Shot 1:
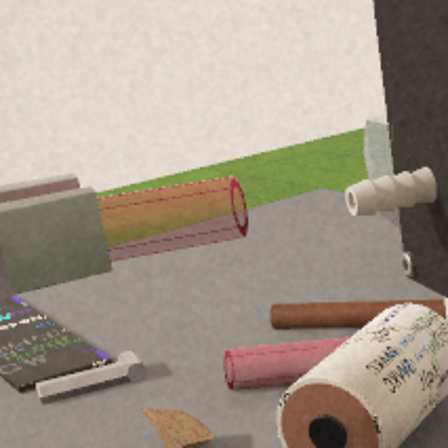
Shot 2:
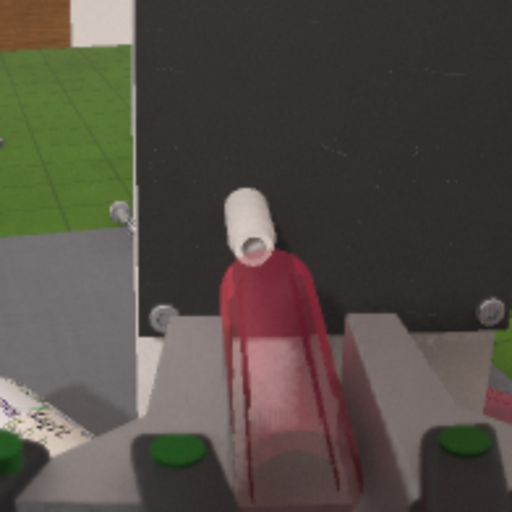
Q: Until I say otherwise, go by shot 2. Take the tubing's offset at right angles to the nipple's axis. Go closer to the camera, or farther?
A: Farther.
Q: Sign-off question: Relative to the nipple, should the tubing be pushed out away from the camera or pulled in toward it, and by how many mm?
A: Out away from the camera, 4.1 mm
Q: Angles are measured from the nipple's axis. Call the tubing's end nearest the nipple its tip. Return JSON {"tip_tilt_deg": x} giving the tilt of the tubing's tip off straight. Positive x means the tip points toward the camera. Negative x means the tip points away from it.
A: {"tip_tilt_deg": -2}
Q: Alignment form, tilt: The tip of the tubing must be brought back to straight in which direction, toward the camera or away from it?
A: The tip must be brought back 2° toward the camera.
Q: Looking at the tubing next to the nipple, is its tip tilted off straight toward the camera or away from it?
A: Its tip is tilted off away from the camera.
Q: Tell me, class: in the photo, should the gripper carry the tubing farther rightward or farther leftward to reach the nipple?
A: It should carry it farther leftward.
